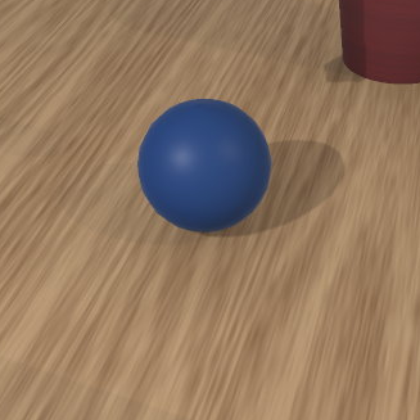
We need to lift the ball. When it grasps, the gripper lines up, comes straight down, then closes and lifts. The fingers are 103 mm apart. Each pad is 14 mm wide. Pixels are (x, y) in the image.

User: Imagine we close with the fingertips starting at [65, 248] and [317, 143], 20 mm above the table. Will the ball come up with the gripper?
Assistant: Yes.
